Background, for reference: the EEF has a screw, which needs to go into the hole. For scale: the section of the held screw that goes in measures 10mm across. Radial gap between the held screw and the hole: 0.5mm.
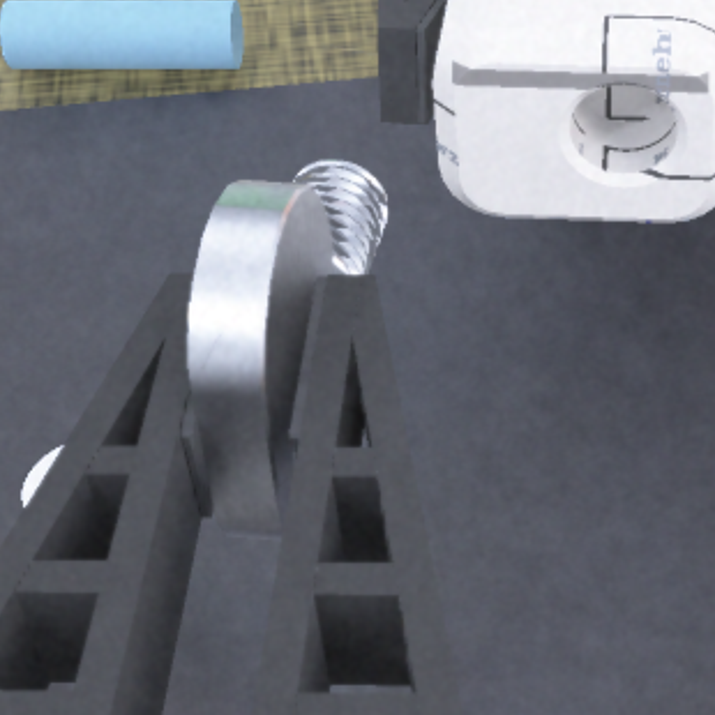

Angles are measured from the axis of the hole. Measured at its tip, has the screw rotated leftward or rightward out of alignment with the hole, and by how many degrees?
Rightward, 5°
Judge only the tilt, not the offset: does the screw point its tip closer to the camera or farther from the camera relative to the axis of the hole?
farther
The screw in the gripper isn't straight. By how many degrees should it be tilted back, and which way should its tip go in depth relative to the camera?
3°, tip toward the camera
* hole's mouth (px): (623, 136)
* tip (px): (340, 199)
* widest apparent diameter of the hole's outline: 109 px
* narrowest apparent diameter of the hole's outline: 88 px
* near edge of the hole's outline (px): (633, 91)
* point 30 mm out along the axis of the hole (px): (609, 336)
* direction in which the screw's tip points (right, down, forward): [0.12, -0.64, 0.76]
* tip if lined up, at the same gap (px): (618, 211)
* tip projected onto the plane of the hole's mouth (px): (358, 125)
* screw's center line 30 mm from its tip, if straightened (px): (286, 419)
